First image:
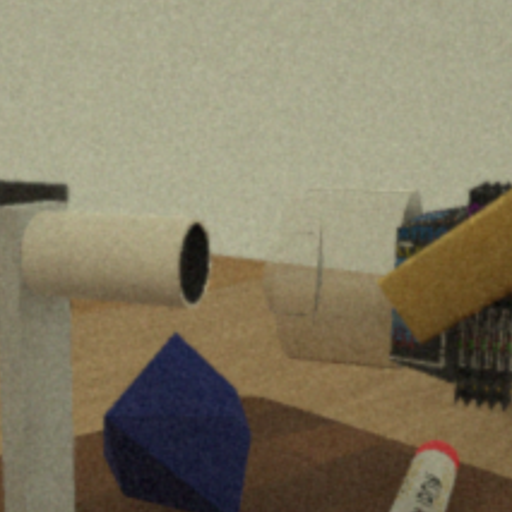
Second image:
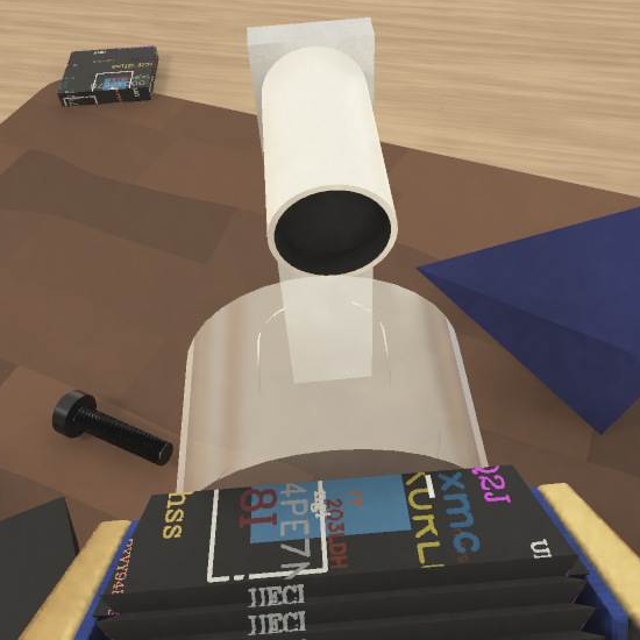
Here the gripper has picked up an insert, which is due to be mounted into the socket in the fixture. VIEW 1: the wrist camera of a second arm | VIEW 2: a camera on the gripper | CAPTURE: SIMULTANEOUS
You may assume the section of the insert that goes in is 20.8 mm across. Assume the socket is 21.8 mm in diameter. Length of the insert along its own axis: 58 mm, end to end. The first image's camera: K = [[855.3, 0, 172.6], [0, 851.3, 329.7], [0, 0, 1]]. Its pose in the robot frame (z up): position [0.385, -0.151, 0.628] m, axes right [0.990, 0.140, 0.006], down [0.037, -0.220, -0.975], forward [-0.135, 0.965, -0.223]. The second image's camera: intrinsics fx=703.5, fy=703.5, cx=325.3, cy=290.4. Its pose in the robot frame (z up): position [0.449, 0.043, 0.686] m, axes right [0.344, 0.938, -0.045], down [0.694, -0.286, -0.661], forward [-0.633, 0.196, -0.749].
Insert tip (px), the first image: (276, 272)
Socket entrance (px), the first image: (195, 263)
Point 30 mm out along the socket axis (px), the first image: (305, 271)
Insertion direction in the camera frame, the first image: [-0.92, -0.09, 0.39]
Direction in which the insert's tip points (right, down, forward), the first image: [-0.91, -0.09, 0.40]
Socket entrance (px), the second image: (332, 235)
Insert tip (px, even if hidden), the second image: (321, 337)
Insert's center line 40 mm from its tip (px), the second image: (341, 587)
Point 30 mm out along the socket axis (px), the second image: (349, 367)
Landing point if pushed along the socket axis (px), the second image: (311, 238)
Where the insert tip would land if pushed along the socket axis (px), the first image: (189, 266)

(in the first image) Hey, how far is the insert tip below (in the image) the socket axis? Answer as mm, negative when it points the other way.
1

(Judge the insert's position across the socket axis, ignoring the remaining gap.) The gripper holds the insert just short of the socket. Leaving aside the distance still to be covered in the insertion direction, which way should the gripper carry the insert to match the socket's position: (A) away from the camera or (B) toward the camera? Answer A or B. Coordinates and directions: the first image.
A

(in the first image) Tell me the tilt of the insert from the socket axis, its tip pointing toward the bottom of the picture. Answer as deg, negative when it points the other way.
0

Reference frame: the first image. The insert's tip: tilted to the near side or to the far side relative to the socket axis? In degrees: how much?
Far side, 1°

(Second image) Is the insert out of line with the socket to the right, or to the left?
left
